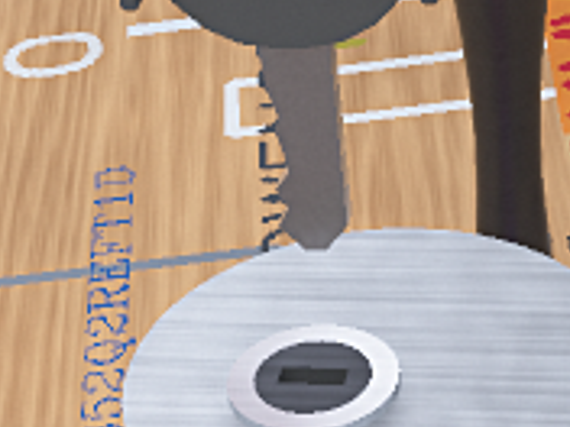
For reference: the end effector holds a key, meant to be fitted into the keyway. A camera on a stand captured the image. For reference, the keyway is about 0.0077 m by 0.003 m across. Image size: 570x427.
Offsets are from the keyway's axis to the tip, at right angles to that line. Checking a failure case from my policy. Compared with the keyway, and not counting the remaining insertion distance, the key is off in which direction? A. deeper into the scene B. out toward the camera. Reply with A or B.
A

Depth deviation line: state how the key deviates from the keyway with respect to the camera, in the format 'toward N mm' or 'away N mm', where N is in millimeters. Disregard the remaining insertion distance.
away 2.1 mm

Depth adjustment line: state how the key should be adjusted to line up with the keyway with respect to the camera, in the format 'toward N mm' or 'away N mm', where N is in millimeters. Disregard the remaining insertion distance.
toward 2.1 mm

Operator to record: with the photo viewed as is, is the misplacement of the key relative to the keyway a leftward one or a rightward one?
Rightward

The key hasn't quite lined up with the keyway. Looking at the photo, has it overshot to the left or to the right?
It has overshot to the right.

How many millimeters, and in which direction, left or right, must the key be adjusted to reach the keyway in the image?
2.3 mm, left
